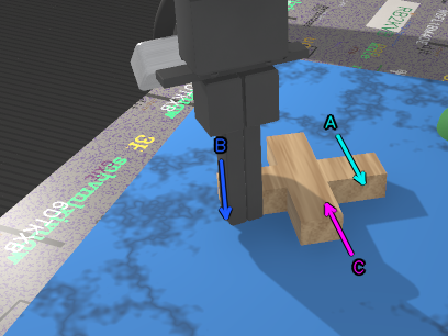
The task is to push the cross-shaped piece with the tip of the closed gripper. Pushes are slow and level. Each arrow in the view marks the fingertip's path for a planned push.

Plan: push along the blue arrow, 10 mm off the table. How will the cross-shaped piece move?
It slides, and turns counterclockwise by about 35° (seen from above).
